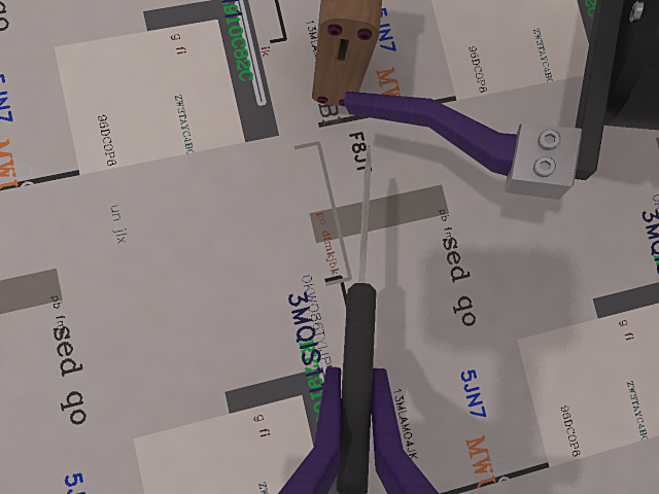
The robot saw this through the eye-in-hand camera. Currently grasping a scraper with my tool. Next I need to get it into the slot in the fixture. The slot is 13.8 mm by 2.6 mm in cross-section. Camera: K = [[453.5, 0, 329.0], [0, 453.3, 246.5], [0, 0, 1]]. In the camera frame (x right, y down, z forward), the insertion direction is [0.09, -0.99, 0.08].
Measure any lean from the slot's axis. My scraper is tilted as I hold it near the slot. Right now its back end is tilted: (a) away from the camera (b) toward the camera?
b

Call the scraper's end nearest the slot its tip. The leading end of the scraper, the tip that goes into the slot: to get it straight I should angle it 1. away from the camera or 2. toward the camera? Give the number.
2

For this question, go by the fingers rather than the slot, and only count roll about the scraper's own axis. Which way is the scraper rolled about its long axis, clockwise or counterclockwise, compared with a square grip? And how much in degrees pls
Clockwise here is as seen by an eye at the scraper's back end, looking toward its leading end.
0°

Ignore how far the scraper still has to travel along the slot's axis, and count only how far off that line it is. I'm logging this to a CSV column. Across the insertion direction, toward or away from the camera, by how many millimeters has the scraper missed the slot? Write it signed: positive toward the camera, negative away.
-9

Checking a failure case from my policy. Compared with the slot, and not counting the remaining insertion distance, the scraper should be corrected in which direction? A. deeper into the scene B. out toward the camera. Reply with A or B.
B
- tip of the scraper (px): (368,148)
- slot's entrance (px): (342,52)
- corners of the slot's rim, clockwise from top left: (341,40), (349,41), (344,62), (336,61)
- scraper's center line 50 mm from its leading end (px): (361,295)
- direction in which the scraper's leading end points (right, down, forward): [0.07, -0.97, 0.22]
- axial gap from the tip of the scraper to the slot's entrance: 28 mm
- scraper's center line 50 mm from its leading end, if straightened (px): (355,295)
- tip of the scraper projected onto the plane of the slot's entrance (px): (375,68)
